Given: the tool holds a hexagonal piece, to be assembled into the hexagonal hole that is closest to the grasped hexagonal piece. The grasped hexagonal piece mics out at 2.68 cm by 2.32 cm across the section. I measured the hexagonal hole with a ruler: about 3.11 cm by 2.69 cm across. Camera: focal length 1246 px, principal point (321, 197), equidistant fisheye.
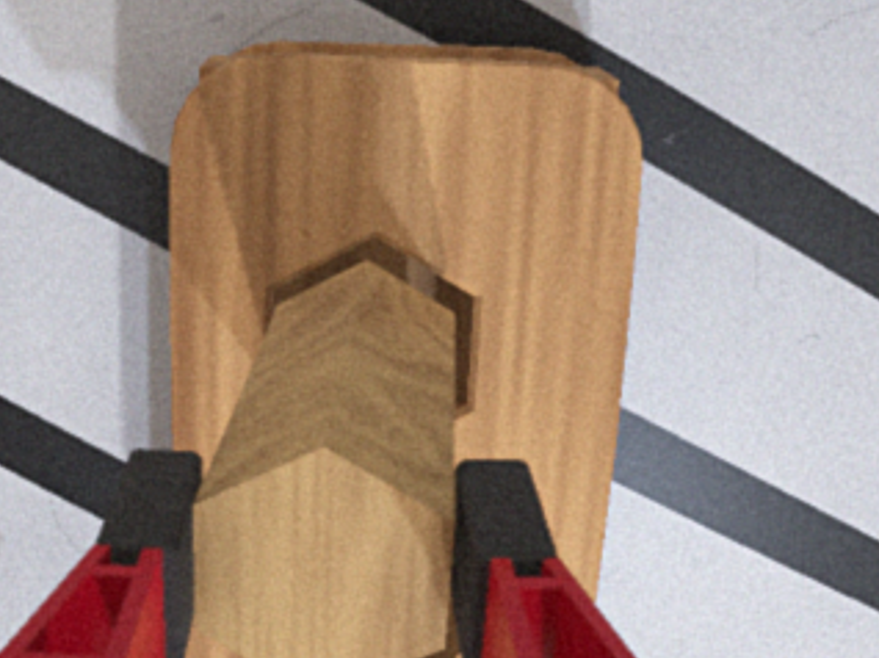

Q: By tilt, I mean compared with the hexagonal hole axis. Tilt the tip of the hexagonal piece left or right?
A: Left
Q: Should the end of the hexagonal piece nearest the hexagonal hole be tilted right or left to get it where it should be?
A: left
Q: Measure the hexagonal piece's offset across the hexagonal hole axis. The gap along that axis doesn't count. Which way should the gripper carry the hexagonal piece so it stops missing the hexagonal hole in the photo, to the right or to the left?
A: It should carry it to the right.
